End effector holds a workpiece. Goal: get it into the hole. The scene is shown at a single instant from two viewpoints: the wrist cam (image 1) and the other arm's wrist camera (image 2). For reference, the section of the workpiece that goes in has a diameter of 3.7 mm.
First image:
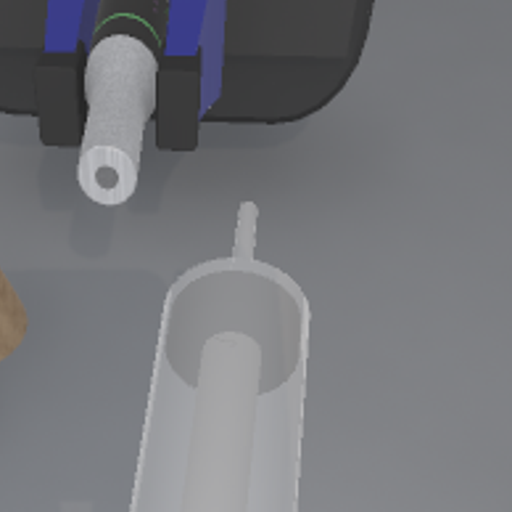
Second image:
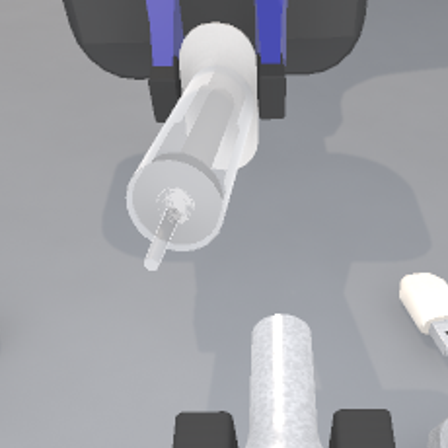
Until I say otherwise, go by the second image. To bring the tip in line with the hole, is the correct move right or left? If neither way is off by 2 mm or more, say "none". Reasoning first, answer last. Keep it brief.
Tip at [150, 264], hole at [281, 334]
Gap along the axis ≈ 15.6 mm
Pushed straight in, it lands at [138, 319]
Its miss has a component of 143.4 px left
Scale that way ≈ 5.37 px/mm
Offset = 143.4 / 5.37 = 26.7 mm
So: right
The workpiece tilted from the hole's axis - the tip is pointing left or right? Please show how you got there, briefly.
Tip at [150, 264]
50 mm back along its center line: [194, 164]
If it were straight, that would be at [178, 143]
The difference has a component of 16.8 px right
At about 3.81 px/mm, that's 16.8 / 3.81 = 4.4 mm
Its rear end leans asin(4.4 / 50) = 5° that way, so its tip points left
So: left
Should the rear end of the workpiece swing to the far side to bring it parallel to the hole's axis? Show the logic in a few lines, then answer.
Tip at [150, 264]
50 mm back along its center line: [194, 164]
If it were straight, that would be at [178, 143]
The difference has a component of 17.4 px to the far side
At about 3.5 px/mm, that's 17.4 / 3.5 = 5.0 mm
Its rear end leans asin(5.0 / 50) = 6° that way, so its tip points to the near side
So: no
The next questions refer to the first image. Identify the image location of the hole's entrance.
[106, 177]
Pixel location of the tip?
[248, 208]
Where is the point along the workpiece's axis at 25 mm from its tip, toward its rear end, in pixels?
[235, 321]
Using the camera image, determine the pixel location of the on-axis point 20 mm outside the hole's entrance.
[95, 245]
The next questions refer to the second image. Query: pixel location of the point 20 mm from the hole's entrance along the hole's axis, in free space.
[280, 266]
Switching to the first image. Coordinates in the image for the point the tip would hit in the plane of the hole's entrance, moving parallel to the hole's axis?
[248, 156]
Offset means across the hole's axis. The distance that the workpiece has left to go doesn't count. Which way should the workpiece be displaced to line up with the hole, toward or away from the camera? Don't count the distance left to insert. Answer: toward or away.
away
